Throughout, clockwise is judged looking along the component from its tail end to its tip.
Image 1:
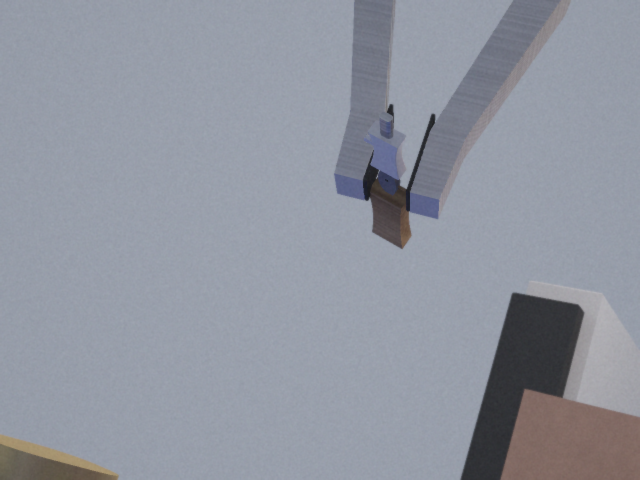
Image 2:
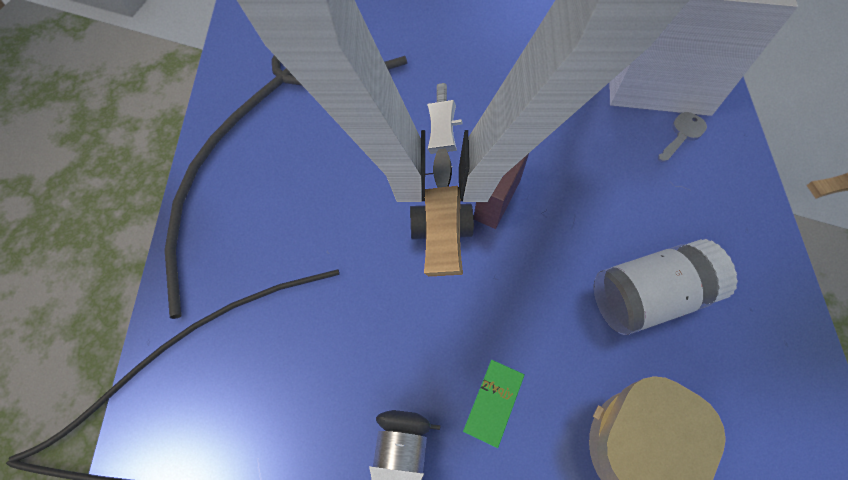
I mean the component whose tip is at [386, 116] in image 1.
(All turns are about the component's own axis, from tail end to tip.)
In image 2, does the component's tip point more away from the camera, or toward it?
Away
